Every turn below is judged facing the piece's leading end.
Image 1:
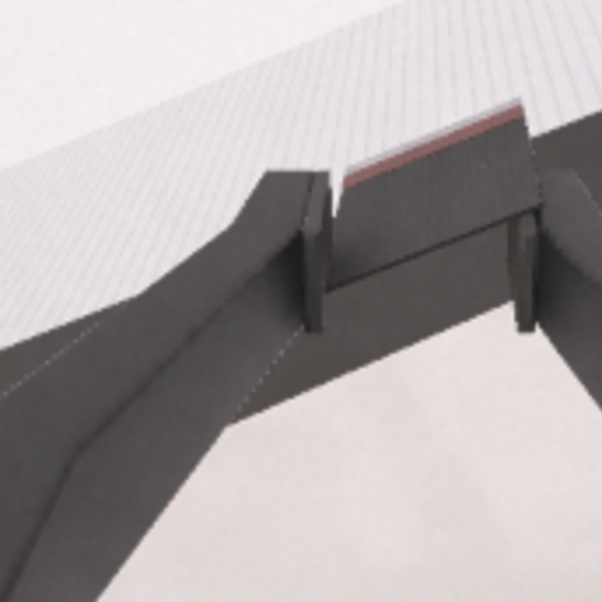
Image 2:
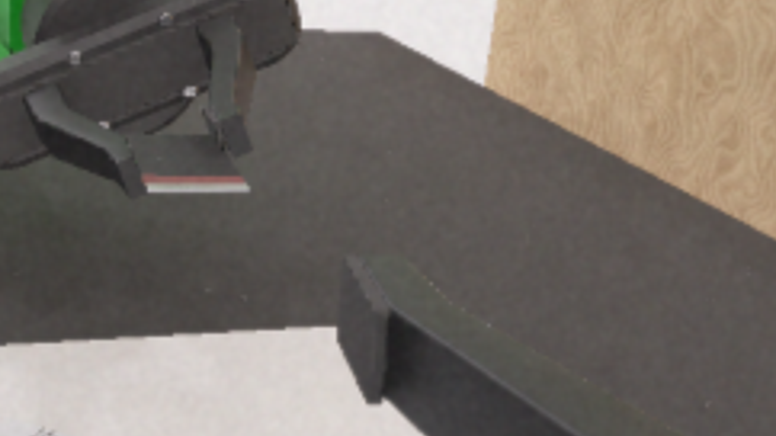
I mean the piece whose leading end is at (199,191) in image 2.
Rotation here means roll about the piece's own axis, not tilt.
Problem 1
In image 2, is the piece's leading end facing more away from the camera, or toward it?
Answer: Toward
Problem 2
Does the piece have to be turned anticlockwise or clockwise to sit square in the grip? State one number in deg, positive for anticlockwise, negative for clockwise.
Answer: +23
